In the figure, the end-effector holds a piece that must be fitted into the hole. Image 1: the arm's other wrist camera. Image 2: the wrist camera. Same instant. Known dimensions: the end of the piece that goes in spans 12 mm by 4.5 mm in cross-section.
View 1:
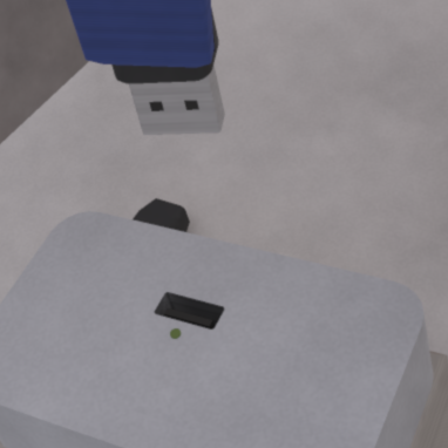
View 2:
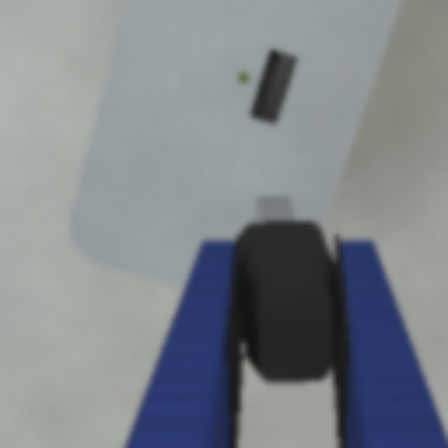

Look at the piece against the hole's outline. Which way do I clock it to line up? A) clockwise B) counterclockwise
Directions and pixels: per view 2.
A
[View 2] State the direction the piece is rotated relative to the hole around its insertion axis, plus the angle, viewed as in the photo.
counterclockwise, 18°
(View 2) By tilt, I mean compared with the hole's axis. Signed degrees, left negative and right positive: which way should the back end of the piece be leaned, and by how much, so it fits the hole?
-3°
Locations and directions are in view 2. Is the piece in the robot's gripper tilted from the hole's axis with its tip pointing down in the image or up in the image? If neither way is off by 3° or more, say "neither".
neither
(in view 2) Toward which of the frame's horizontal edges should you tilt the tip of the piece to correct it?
Toward the bottom edge
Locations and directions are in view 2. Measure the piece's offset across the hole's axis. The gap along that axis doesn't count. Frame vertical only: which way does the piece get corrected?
Toward the top
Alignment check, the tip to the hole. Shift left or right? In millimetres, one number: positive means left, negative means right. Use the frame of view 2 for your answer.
-1.1
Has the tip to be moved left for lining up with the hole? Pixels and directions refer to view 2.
no
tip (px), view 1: [184, 125]
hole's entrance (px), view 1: [189, 310]
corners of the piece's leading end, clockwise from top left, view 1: [148, 116], [225, 114], [221, 133], [142, 136]
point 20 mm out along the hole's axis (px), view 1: [161, 240]
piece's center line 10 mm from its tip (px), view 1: [171, 72]
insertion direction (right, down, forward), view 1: [0.20, 0.73, 0.66]
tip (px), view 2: [273, 237]
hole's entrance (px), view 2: [273, 87]
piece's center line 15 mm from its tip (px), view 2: [283, 282]
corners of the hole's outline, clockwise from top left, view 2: [269, 47], [298, 56], [276, 125], [248, 117]
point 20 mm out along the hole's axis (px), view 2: [276, 111]
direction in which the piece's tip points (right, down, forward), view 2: [-0.10, -0.37, 0.92]
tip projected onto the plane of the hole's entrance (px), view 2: [267, 149]
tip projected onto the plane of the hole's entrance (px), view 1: [247, 314]
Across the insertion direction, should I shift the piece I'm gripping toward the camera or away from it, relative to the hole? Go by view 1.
I should shift it away from the camera.
